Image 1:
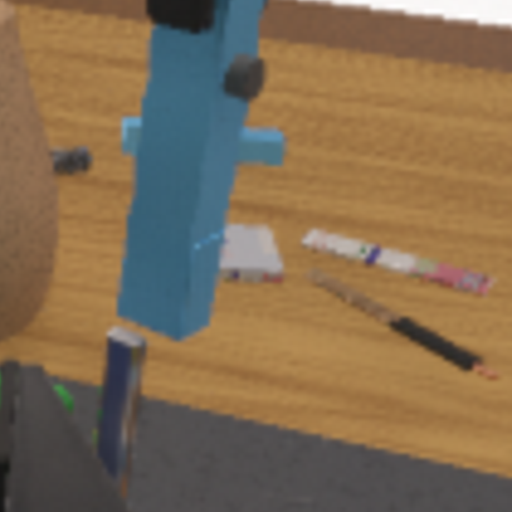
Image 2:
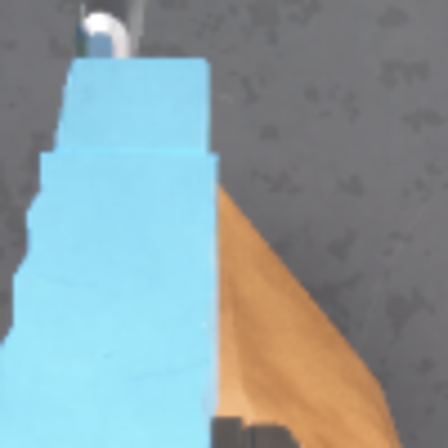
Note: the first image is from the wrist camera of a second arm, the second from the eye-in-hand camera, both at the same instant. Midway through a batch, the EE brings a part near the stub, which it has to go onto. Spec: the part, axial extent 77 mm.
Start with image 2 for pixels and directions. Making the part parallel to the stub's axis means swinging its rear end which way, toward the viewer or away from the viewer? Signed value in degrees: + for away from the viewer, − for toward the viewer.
0

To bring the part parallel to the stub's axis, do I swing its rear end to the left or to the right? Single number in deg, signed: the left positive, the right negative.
1

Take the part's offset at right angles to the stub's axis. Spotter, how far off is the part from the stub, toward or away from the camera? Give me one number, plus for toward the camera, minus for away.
-5 mm
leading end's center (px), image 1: x=162, y=320
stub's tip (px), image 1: x=128, y=333
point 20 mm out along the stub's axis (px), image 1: x=139, y=248
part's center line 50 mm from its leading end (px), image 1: x=197, y=89
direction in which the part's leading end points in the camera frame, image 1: [-0.09, 0.85, 0.52]
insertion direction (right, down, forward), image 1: [-0.09, 0.85, 0.52]
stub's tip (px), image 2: x=101, y=72
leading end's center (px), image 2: x=141, y=151
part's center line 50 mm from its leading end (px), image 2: x=113, y=408
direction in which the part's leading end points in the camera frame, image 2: [0.00, -0.49, 0.87]
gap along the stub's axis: 4 mm
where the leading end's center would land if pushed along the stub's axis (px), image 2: x=143, y=135
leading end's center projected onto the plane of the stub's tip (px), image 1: x=159, y=337
